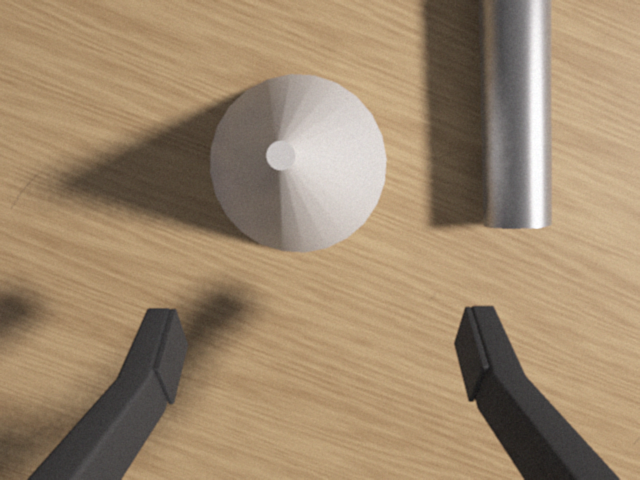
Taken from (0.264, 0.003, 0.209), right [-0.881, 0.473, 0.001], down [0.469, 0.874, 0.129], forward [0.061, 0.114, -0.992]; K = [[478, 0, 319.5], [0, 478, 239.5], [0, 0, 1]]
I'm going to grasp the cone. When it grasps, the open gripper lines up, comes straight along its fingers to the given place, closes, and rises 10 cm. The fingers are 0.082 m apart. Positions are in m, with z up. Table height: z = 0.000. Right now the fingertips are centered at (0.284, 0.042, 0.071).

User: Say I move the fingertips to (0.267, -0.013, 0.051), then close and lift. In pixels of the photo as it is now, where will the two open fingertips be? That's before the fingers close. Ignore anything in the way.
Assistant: (159, 137) and (413, 135)

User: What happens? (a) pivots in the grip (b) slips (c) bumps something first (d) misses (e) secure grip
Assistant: e

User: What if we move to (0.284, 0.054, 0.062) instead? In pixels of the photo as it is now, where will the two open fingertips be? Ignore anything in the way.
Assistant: (209, 349) and (466, 347)

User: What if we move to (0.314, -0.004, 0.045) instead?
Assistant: (60, 228) and (299, 226)

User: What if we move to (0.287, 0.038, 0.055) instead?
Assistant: (183, 305) and (431, 303)

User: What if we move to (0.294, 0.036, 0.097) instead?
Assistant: (105, 357) and (442, 355)
